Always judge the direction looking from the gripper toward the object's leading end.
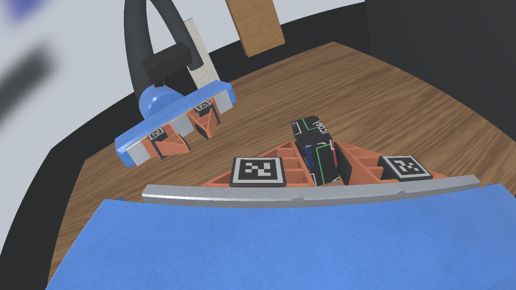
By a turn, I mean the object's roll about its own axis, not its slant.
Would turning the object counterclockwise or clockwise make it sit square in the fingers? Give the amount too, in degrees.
18.2° clockwise
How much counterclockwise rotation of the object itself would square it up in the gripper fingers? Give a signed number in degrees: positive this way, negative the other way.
-18.2
